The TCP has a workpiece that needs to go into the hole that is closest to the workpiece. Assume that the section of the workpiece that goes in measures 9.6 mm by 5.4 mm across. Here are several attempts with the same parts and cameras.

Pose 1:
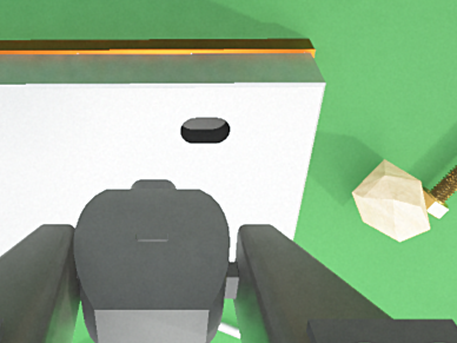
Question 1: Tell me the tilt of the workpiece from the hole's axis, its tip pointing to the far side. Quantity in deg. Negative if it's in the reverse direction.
-3
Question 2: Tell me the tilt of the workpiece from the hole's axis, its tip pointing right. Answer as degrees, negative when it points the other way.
1
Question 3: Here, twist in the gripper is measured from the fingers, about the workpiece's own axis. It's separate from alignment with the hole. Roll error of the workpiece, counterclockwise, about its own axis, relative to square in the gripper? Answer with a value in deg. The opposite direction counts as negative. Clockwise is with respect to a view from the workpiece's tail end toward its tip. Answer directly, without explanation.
0
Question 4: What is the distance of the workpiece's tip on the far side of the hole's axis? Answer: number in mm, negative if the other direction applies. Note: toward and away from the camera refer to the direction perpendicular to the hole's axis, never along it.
6.3
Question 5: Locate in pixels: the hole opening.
(205, 131)
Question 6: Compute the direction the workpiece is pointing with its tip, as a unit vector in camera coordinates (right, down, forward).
[0.00, -0.70, 0.71]

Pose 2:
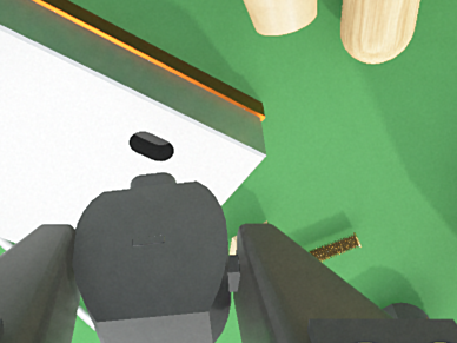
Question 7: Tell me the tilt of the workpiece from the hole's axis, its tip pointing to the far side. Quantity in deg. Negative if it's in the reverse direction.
-2
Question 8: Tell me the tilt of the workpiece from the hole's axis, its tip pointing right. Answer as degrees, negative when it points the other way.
-3
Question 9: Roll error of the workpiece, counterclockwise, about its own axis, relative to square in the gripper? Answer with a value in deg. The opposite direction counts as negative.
8
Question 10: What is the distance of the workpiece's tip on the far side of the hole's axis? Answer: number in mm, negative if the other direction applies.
-1.6
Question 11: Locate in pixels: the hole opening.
(151, 146)
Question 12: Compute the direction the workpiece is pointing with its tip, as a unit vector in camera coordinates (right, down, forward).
[-0.02, -0.76, 0.65]

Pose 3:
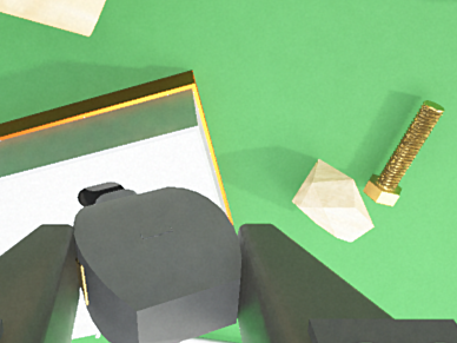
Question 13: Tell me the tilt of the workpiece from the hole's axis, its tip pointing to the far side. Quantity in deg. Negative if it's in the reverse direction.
8
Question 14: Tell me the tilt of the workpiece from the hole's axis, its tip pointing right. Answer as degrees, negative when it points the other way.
-20
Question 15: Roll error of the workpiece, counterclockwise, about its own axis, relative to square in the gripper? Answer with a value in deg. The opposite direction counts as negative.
1
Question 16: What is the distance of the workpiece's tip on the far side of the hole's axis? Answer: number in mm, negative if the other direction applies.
-1.8
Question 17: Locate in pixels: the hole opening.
(101, 195)
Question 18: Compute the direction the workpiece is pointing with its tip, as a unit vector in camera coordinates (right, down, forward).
[-0.39, -0.57, 0.72]

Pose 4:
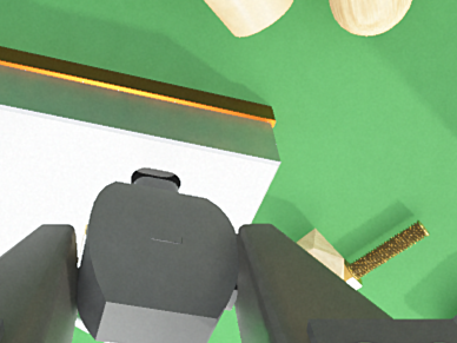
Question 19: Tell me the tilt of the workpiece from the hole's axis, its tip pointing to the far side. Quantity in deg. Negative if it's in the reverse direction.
0
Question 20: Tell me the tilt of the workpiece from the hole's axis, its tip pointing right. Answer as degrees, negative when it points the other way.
0
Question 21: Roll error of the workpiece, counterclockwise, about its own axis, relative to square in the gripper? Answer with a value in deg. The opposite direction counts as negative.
-14
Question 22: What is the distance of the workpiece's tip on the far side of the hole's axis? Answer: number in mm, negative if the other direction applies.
0.2
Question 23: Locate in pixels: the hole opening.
(155, 181)
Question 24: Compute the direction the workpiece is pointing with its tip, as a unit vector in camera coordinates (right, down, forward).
[0.00, -0.70, 0.71]

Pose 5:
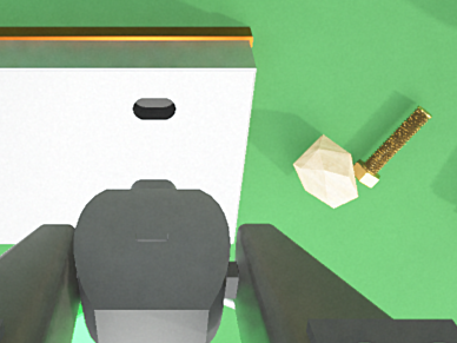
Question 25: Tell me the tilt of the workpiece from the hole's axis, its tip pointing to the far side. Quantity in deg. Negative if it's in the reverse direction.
0
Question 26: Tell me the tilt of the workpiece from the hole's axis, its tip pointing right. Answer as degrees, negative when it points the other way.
0
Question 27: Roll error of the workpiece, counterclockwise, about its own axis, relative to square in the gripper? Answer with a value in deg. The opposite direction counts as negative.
0
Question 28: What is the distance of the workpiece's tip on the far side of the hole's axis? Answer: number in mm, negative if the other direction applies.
0.0
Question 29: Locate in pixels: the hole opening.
(154, 109)
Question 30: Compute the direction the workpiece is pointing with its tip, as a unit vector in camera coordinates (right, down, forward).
[0.00, -0.70, 0.71]

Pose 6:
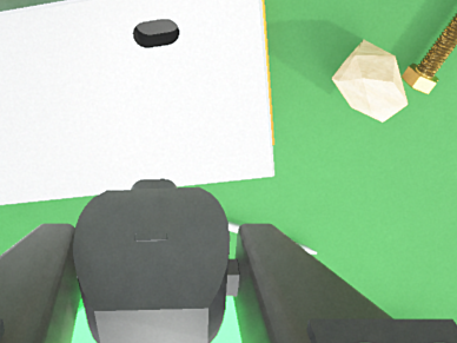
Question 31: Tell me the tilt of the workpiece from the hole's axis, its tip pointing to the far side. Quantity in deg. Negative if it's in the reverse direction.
4
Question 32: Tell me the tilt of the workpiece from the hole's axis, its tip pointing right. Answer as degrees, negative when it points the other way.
-3
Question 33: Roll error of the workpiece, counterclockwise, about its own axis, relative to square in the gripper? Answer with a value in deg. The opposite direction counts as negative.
2
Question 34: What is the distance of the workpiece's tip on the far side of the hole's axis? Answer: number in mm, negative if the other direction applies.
15.6
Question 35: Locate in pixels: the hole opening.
(156, 33)
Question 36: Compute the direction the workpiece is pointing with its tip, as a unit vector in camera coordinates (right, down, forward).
[0.00, -0.70, 0.71]

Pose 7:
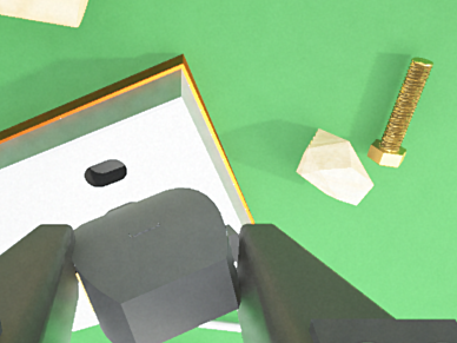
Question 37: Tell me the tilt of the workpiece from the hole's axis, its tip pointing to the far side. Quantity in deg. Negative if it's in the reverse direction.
17
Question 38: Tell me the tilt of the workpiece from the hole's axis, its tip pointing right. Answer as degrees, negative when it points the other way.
-17
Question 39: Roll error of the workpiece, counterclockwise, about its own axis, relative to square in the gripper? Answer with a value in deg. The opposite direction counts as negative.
16
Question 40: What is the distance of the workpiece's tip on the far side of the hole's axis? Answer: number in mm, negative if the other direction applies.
-1.6
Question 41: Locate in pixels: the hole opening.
(105, 173)
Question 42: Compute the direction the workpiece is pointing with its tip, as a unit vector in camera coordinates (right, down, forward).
[-0.31, -0.44, 0.84]

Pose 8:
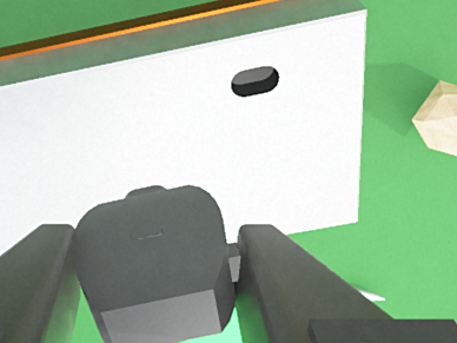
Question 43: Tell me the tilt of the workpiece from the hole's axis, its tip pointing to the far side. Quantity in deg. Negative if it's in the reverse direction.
2
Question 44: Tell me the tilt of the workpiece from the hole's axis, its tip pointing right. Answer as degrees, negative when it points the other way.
-3
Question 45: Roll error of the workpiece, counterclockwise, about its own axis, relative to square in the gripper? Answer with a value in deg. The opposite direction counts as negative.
11
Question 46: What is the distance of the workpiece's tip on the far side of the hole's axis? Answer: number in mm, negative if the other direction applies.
10.2
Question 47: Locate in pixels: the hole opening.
(255, 81)
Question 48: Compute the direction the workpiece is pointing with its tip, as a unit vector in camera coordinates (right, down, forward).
[-0.09, -0.62, 0.78]
